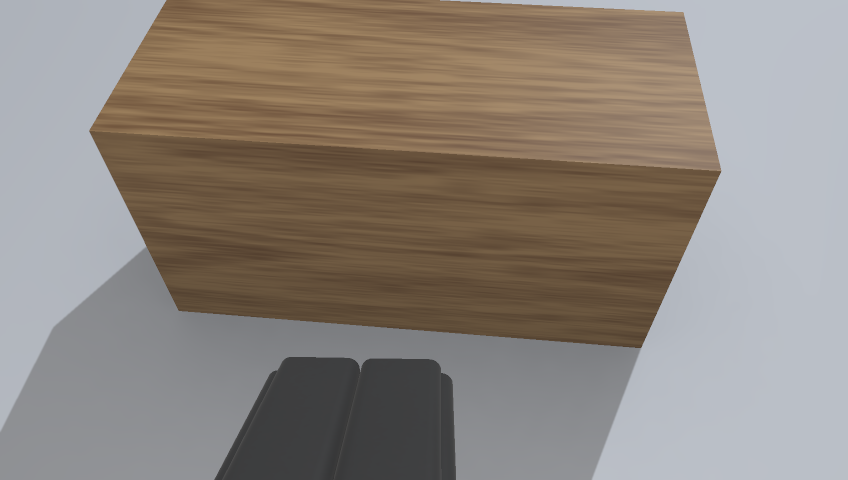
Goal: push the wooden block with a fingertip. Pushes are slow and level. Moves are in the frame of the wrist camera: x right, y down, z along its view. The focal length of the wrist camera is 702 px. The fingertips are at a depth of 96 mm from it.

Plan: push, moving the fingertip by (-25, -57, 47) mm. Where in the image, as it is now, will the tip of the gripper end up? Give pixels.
(259, 99)

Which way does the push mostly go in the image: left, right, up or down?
up

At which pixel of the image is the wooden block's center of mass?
(413, 172)

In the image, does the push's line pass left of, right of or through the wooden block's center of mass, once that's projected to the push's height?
Left of it

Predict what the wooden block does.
It slides, and turns clockwise by about 35° (seen from above).
